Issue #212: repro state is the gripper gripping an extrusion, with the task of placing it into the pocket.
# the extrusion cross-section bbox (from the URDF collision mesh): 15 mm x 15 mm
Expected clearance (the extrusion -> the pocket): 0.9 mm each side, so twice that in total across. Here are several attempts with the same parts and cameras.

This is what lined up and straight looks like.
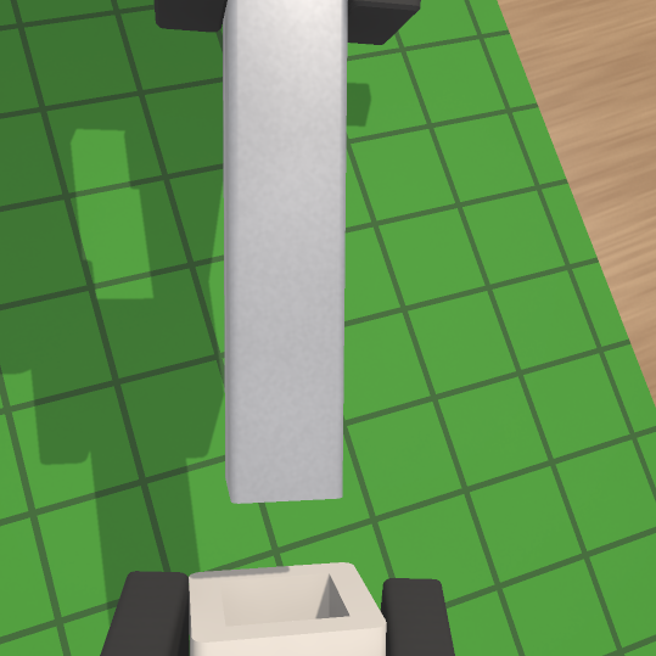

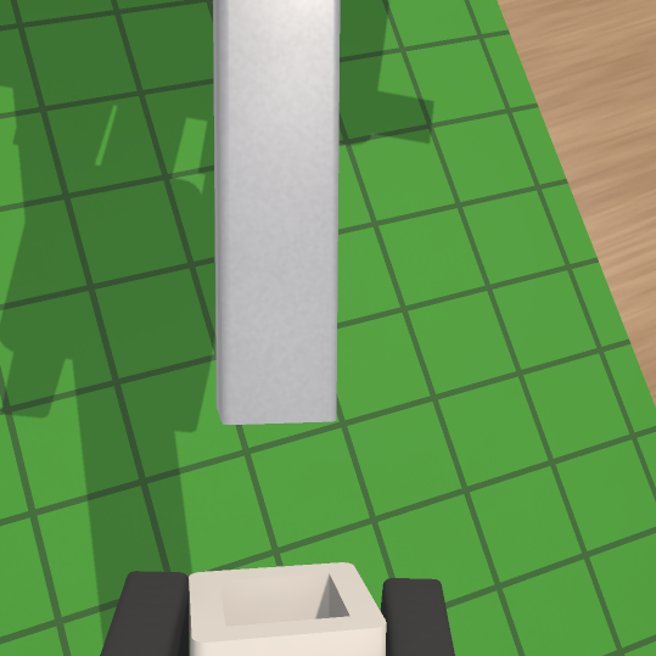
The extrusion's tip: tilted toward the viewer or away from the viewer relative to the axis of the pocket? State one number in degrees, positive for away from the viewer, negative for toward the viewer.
0
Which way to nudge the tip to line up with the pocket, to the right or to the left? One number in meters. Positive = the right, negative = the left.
0.001
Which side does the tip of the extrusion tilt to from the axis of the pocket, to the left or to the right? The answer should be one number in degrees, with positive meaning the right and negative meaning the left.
0
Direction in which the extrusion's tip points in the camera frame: [-0.02, 0.99, 0.12]
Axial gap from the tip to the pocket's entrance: 0.027 m

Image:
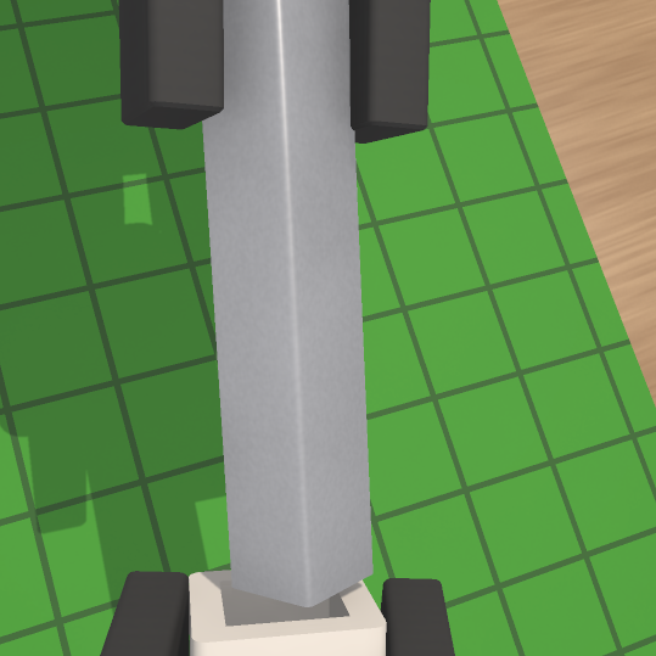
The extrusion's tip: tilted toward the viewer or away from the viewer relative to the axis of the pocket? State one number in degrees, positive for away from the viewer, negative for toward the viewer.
0
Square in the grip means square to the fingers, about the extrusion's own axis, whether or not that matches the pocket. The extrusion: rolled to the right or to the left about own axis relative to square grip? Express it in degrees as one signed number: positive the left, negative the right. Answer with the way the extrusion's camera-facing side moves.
-28
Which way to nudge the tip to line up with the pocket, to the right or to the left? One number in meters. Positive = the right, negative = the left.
-0.003
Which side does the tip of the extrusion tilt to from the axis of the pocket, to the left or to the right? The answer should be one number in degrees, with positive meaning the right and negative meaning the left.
3
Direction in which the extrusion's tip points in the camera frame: [0.04, 0.99, 0.13]
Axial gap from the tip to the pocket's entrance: 0.003 m

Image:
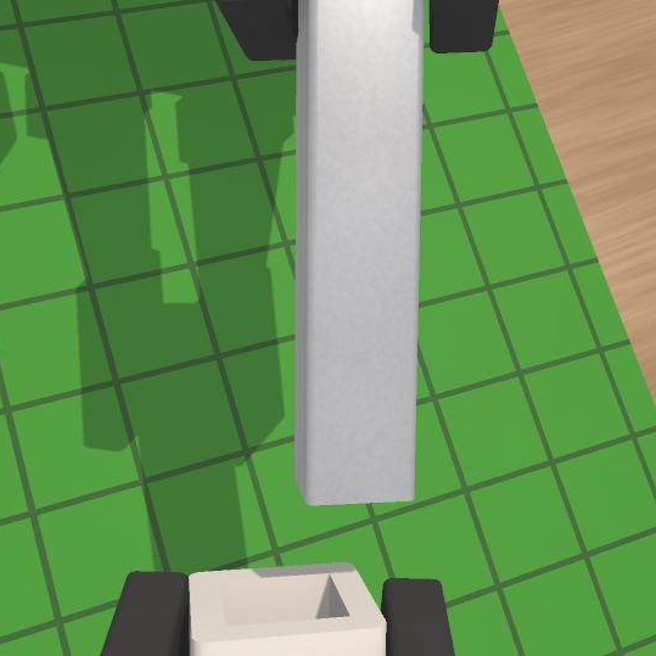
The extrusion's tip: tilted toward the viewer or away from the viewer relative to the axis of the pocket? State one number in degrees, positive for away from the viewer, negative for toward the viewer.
0
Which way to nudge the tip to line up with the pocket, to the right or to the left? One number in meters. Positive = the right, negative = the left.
-0.010
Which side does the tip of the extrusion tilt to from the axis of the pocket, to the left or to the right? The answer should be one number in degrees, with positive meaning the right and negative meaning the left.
0
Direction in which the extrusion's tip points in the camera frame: [-0.02, 0.99, 0.12]
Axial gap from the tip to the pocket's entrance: 0.016 m

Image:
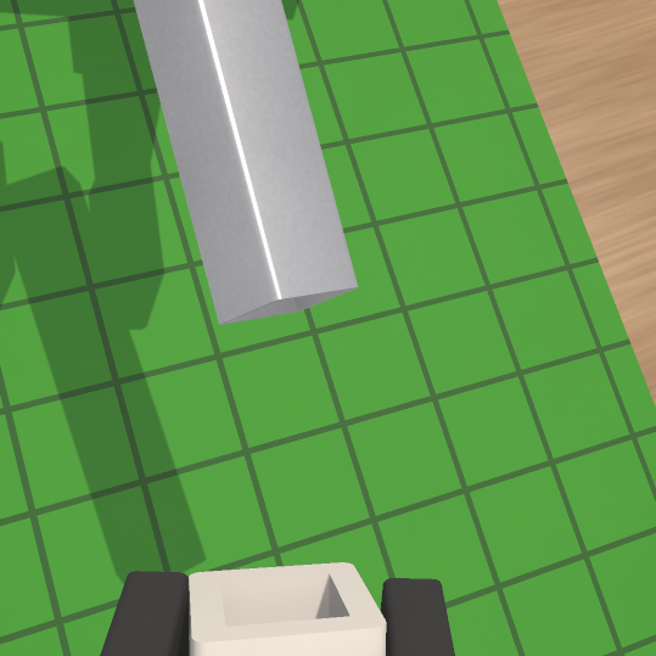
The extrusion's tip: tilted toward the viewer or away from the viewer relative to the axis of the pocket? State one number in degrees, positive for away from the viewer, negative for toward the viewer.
-10
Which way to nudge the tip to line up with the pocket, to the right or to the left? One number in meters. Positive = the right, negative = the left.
-0.001
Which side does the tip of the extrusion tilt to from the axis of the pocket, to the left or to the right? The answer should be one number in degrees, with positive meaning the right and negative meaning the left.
15
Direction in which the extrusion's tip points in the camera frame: [0.26, 0.97, -0.02]
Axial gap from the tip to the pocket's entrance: 0.042 m

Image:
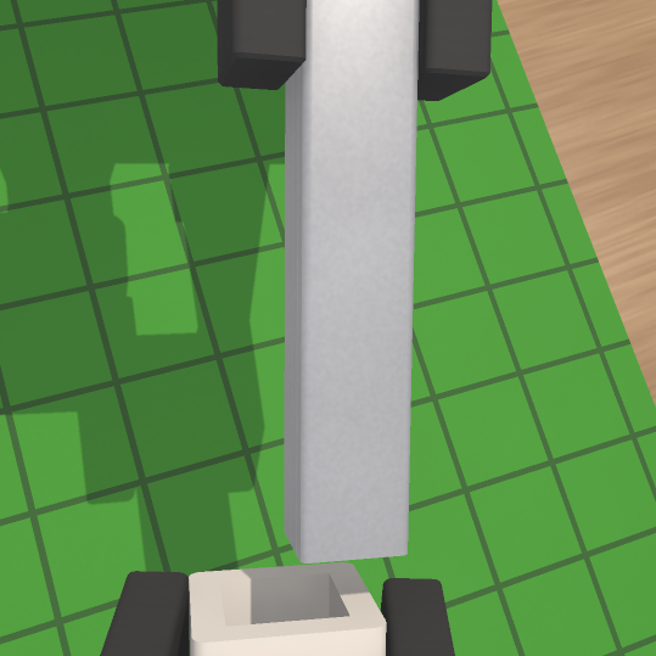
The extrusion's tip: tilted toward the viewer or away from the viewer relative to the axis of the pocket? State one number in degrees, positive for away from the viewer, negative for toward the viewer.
0
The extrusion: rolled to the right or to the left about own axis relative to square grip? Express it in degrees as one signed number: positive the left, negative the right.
0
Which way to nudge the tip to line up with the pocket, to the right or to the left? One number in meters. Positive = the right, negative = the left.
-0.009
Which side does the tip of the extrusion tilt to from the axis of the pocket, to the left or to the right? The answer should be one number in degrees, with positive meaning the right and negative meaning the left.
0
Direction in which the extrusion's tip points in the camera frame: [-0.02, 0.99, 0.13]
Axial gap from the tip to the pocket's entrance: 0.009 m

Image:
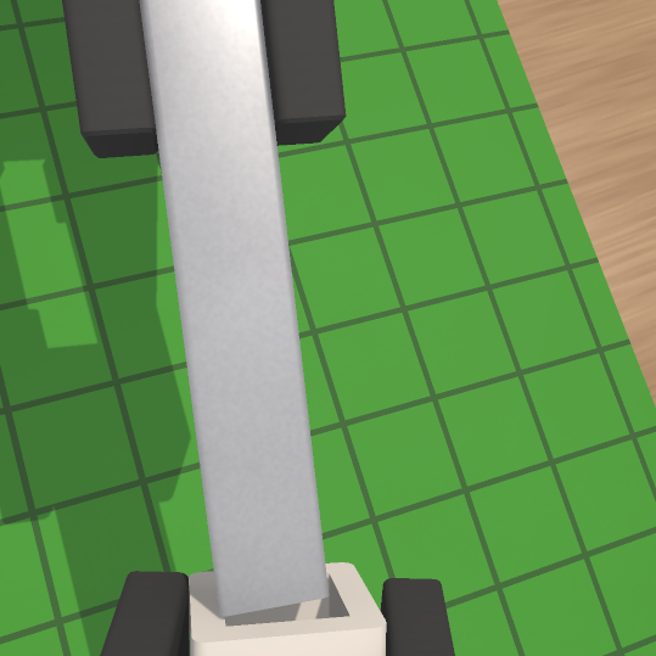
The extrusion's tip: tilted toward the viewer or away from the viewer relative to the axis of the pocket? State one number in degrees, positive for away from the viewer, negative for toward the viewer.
-1
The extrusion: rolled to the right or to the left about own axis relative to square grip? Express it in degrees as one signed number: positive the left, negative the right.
1
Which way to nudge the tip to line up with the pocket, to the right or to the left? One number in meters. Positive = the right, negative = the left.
0.002
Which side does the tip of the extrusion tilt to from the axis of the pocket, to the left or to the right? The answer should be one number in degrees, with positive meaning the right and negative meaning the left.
7
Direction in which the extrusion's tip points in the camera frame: [0.10, 0.99, 0.12]
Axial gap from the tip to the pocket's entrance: 0.001 m

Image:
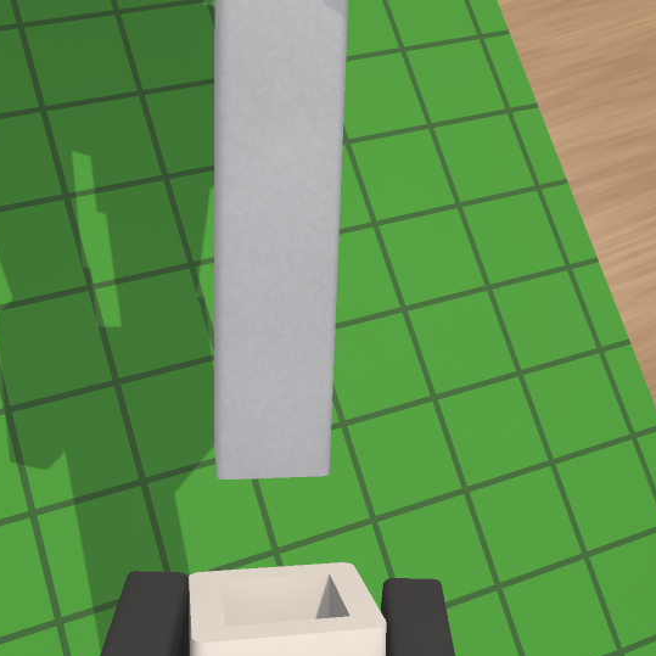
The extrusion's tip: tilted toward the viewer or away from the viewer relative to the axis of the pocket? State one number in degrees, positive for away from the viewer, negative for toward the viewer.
9
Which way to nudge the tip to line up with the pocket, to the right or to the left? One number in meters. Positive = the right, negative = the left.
0.002
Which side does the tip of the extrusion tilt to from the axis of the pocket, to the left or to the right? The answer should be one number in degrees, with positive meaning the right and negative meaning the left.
-1
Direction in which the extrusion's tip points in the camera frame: [-0.06, 0.96, 0.27]
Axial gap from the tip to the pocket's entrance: 0.021 m
